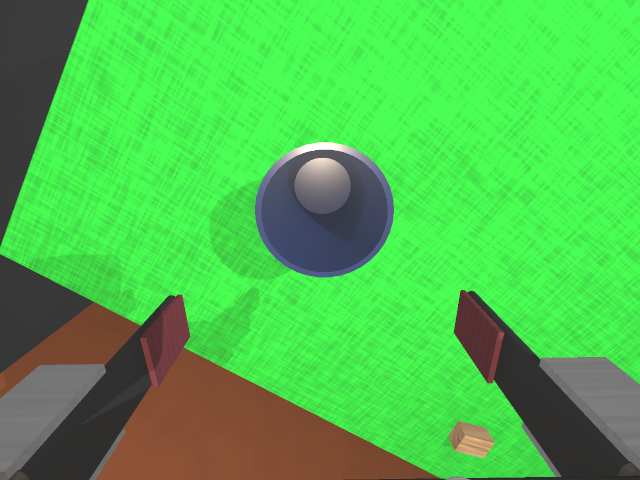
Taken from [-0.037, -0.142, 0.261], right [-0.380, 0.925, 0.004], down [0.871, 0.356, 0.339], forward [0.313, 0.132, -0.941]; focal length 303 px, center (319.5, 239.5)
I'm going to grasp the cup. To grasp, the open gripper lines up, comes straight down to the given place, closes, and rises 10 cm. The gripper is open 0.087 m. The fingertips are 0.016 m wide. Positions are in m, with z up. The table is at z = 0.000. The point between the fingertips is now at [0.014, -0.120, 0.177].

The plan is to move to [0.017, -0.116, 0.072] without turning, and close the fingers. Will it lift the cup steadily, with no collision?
Yes.

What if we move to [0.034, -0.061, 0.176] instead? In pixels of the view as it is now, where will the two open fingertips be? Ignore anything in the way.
[330, 408] and [563, 405]

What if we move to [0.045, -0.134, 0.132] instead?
[181, 302] and [359, 299]

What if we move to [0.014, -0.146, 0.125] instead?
[176, 234] and [361, 231]

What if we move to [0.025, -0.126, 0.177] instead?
[160, 334] and [423, 330]
